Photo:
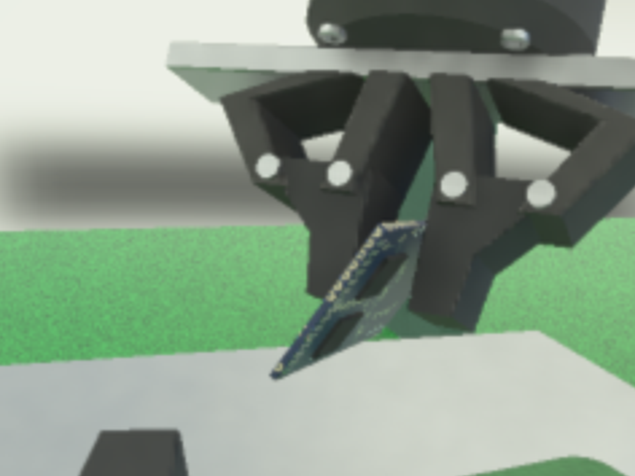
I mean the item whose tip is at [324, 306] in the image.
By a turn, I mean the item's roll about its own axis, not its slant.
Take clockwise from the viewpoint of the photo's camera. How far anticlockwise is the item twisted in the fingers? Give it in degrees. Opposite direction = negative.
-31
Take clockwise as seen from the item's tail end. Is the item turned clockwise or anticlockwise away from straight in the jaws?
Anticlockwise
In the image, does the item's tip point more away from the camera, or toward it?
Toward
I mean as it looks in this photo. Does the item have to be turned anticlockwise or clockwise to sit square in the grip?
Anticlockwise
